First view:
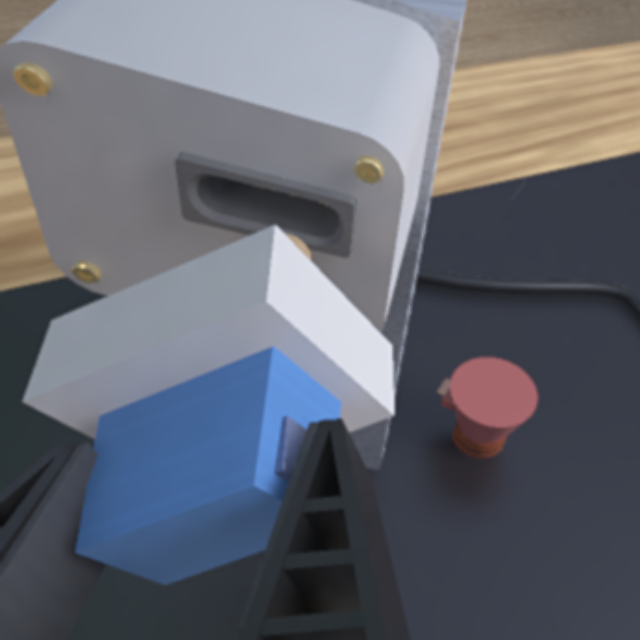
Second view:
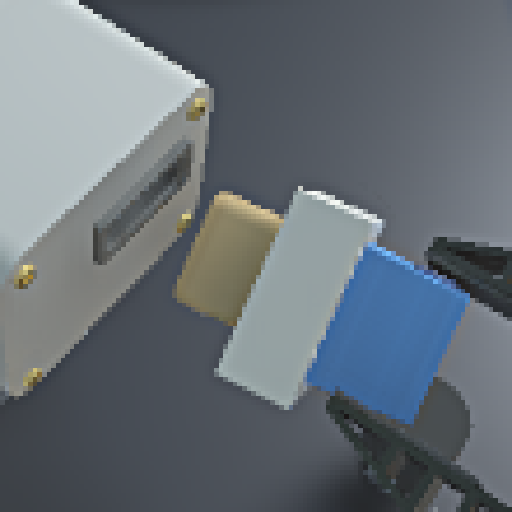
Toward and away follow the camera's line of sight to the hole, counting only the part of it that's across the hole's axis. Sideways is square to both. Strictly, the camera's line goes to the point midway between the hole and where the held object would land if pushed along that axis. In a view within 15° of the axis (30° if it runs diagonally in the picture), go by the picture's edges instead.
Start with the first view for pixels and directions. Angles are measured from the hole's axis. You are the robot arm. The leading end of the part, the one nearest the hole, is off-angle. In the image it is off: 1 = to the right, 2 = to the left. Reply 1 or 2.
2
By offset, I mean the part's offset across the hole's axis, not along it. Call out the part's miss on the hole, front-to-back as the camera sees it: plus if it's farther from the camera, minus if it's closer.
+1.7 mm
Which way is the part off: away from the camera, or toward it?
away
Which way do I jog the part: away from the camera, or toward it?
toward
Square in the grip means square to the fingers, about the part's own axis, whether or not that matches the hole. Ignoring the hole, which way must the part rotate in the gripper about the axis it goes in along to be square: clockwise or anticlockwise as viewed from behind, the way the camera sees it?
clockwise
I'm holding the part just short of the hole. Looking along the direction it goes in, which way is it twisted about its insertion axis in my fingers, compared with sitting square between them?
Counterclockwise
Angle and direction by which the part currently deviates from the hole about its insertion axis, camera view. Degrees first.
38° counterclockwise
